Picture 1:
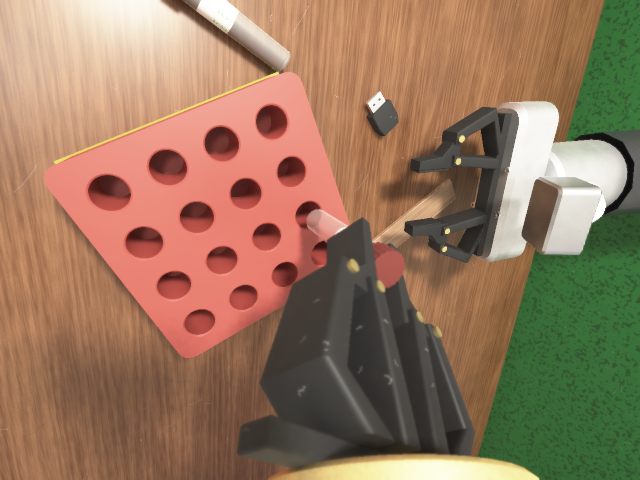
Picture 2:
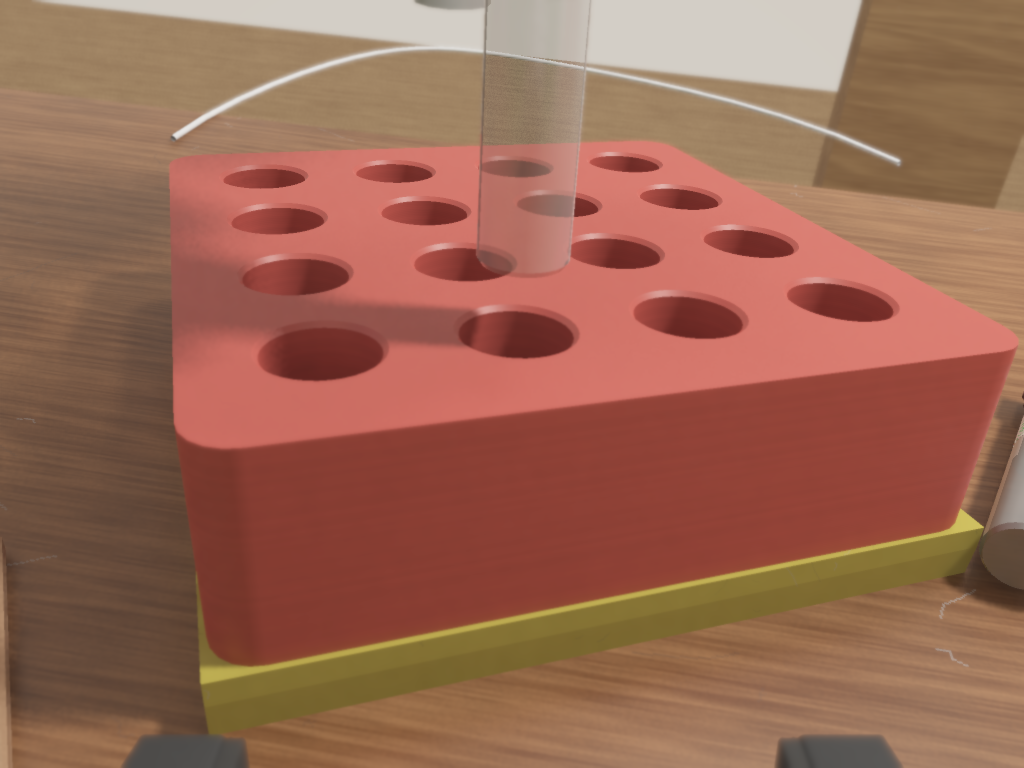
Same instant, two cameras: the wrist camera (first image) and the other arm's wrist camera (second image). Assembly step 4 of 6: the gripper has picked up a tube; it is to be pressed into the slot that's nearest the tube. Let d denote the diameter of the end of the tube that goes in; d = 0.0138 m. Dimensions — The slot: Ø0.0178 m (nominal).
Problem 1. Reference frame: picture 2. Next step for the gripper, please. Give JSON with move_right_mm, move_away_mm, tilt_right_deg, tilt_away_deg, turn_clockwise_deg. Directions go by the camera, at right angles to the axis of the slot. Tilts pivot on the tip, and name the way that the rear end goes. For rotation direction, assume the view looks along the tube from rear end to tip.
{"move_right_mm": -0.3, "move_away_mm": 0.0, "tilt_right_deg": 0, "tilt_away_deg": 0, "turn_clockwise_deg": 0}
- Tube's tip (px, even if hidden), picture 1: [316, 220]
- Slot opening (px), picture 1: [309, 215]
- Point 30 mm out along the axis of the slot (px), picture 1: [329, 230]
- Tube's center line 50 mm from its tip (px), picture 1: [358, 249]
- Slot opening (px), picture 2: [516, 329]
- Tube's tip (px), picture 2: [522, 262]
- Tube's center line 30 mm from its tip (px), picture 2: [535, 47]
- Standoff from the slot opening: 11 mm
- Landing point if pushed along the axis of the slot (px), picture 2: [518, 330]
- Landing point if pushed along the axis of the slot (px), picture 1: [309, 215]
